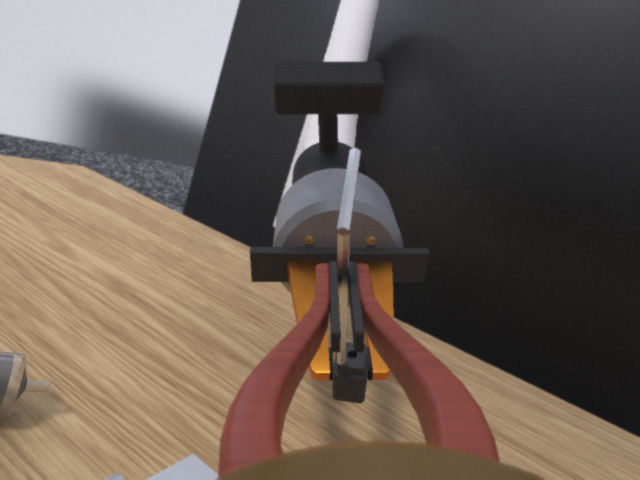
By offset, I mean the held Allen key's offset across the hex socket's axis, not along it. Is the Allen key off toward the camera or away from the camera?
toward the camera

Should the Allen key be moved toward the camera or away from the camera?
away from the camera

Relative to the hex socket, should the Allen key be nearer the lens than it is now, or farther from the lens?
Farther

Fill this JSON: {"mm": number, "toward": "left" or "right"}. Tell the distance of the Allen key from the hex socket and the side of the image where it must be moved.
{"mm": 4.0, "toward": "right"}

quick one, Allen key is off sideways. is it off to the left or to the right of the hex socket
to the left

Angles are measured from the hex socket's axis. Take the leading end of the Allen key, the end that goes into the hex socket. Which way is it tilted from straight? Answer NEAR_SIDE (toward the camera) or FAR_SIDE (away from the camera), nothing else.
FAR_SIDE

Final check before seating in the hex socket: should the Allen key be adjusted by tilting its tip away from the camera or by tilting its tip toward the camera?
It should be adjusted by tilting its tip 8° toward the camera.

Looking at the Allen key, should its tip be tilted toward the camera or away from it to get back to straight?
toward
